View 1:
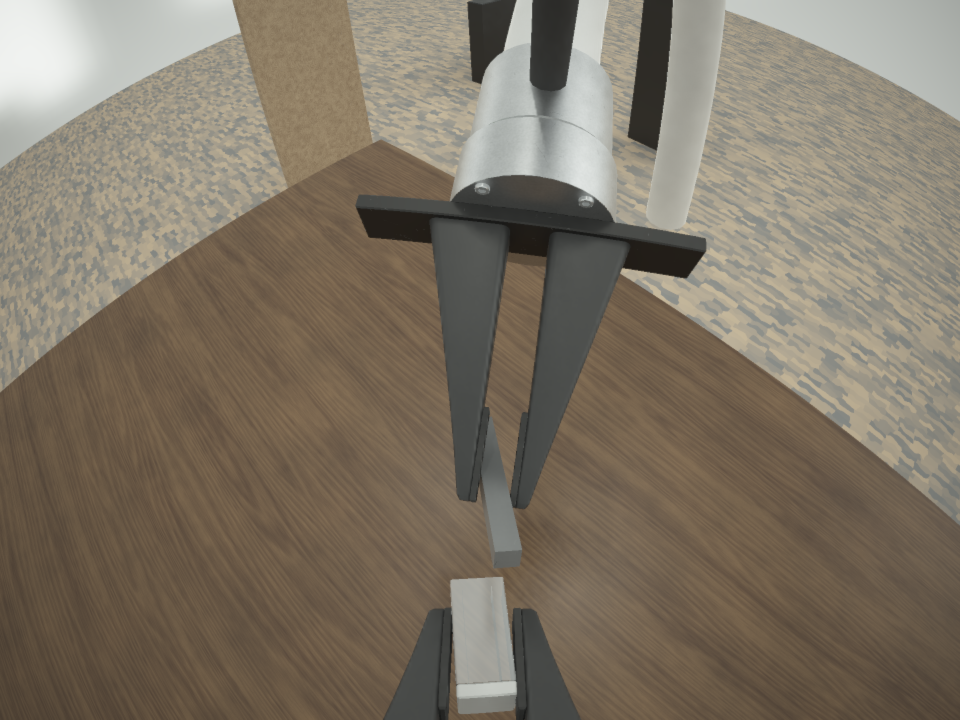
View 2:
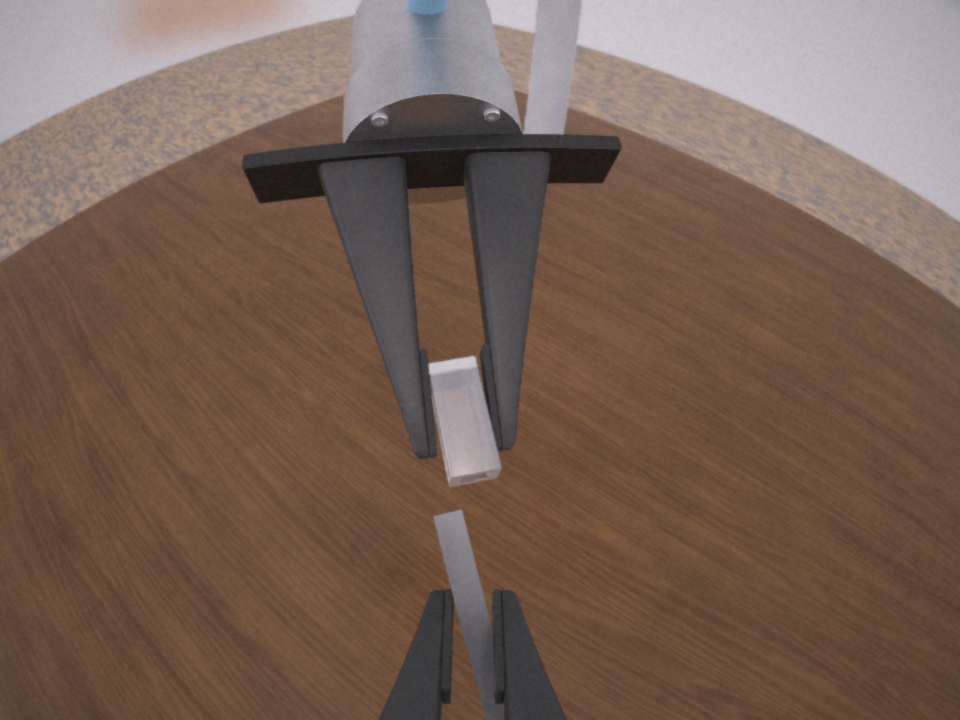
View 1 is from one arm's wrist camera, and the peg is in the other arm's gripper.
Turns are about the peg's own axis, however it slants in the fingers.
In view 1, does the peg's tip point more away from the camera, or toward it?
Toward
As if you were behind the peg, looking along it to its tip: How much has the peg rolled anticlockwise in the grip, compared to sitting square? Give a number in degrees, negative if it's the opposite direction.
-2
